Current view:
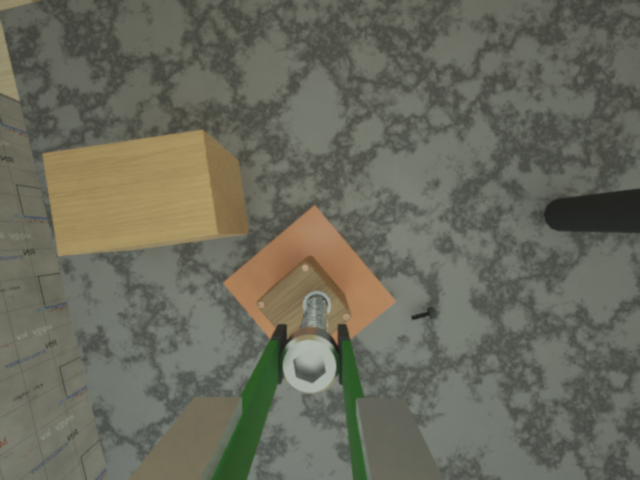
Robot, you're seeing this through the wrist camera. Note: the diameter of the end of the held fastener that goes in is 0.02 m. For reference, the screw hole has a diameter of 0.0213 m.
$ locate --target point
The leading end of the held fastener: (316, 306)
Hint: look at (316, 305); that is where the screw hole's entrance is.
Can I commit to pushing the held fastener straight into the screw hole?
Yes. It's lined up and straight, so slide it straight in.
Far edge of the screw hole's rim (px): (315, 316)
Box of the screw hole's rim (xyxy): [305, 294, 328, 316]
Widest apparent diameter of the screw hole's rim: 23 px
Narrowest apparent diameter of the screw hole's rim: 22 px
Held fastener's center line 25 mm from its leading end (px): (315, 315)
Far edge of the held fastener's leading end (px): (315, 316)
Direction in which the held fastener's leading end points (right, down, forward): [0.02, -0.02, 1.00]

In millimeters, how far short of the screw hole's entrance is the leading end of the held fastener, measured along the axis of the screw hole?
Hard to tell from this far: about 0 to 12 mm. A closer look would settle it.
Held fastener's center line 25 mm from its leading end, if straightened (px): (315, 315)
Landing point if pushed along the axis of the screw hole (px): (316, 305)
